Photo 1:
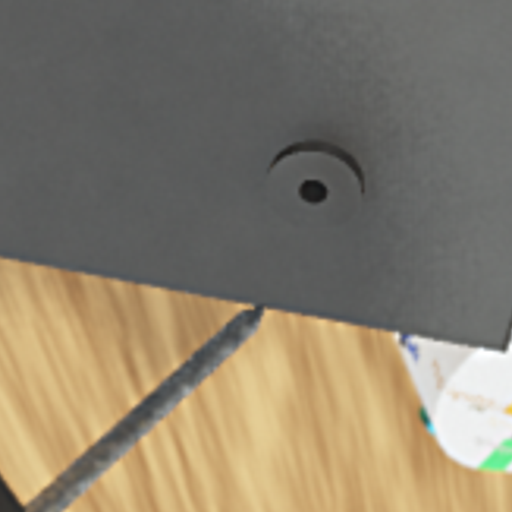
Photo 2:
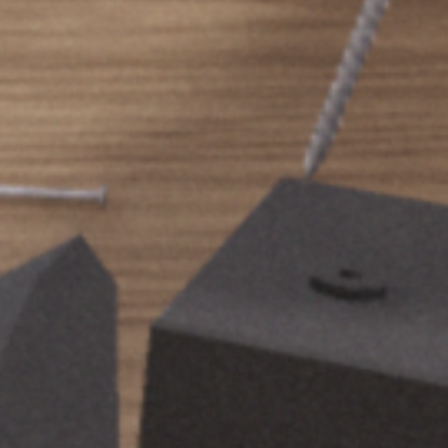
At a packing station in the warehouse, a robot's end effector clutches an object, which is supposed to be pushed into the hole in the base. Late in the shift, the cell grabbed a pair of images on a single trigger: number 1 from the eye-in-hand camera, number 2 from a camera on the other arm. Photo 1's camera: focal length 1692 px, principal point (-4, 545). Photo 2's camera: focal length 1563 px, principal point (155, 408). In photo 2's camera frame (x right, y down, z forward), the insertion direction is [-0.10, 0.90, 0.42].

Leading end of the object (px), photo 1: (264, 306)
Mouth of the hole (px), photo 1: (313, 191)
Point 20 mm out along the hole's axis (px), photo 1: (279, 310)
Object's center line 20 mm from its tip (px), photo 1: (177, 386)
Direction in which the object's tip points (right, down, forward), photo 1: [0.55, -0.50, 0.66]
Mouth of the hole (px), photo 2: (349, 274)
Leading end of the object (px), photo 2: (304, 184)
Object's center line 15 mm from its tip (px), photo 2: (347, 76)
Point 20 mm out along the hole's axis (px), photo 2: (372, 128)
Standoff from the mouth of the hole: 10.5 mm
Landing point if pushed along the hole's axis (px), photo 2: (293, 258)
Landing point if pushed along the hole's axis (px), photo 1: (282, 246)

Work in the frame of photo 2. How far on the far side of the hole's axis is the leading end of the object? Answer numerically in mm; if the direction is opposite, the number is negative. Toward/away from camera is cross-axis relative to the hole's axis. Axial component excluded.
3.6

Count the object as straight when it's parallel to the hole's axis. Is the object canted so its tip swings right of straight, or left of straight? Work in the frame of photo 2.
Left

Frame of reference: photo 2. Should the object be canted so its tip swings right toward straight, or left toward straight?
Right

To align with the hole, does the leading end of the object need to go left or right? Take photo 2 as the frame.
Right

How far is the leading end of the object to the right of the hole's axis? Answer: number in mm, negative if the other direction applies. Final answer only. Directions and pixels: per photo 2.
-7.7

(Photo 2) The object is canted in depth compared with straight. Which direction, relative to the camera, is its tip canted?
Toward the camera

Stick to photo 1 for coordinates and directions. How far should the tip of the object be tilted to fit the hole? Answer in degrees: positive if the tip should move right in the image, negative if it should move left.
-18°

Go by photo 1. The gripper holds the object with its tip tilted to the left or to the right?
The tip is tilted to the right.
